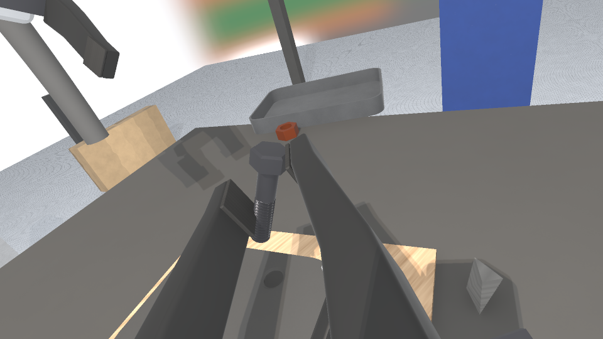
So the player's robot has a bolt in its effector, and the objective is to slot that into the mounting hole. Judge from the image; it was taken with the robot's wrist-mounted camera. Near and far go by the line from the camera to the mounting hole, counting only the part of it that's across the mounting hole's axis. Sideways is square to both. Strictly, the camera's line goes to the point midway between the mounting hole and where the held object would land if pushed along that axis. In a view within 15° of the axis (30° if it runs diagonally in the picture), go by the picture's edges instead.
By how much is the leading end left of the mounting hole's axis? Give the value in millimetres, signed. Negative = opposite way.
-3.3

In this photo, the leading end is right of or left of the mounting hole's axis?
Right

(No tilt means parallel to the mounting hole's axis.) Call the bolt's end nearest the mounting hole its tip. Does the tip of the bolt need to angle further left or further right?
Further right

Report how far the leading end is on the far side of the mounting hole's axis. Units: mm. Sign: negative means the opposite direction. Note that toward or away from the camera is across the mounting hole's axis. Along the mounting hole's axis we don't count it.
6.2
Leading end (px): [260, 236]
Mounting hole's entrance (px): [273, 277]
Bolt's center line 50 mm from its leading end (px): [271, 150]
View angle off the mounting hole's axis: 43 degrees
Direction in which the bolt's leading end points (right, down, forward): [-0.16, 0.86, 0.49]
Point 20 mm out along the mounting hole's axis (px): [260, 252]

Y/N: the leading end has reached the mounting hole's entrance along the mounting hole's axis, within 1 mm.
No
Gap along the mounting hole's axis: 23.8 mm
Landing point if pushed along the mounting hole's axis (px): [274, 267]
